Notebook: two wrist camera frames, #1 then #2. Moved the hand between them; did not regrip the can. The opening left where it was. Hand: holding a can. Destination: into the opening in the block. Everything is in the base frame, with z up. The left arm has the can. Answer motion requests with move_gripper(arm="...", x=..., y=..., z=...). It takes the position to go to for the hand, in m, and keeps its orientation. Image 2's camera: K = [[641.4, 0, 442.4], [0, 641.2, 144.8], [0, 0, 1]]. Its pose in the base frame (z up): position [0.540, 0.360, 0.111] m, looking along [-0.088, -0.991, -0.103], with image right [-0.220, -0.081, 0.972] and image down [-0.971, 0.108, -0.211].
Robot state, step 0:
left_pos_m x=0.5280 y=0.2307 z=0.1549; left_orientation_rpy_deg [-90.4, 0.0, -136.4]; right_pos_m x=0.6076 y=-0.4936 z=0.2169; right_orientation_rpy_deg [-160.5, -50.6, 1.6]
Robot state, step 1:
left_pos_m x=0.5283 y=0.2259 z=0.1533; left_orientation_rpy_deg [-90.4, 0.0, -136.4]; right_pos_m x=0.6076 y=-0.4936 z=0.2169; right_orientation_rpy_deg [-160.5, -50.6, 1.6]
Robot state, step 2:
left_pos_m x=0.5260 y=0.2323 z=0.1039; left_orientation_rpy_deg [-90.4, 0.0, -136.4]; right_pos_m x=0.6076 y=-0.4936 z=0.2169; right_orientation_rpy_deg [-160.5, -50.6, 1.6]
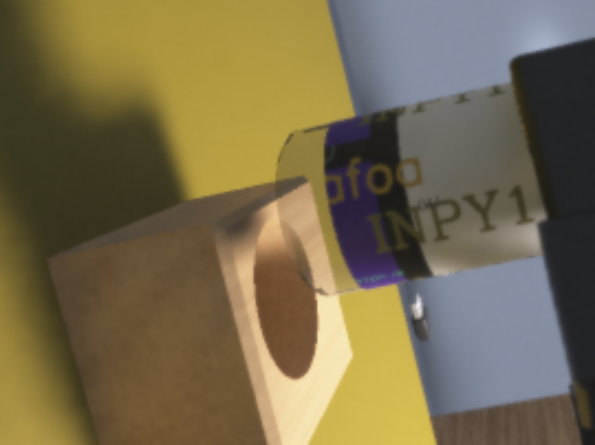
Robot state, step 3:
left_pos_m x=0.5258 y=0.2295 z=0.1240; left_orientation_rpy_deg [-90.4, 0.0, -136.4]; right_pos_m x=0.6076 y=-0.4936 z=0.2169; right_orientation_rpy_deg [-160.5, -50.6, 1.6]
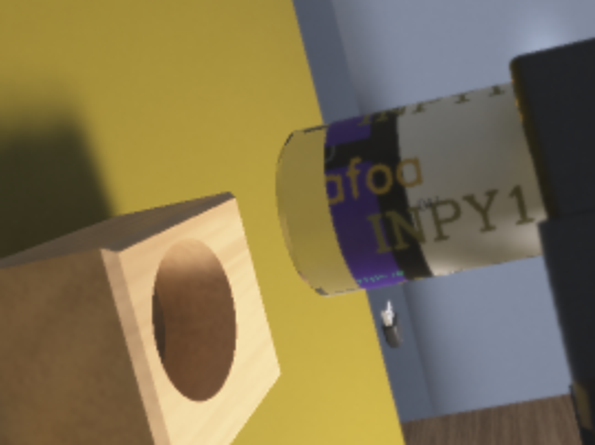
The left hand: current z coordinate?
0.1240 m
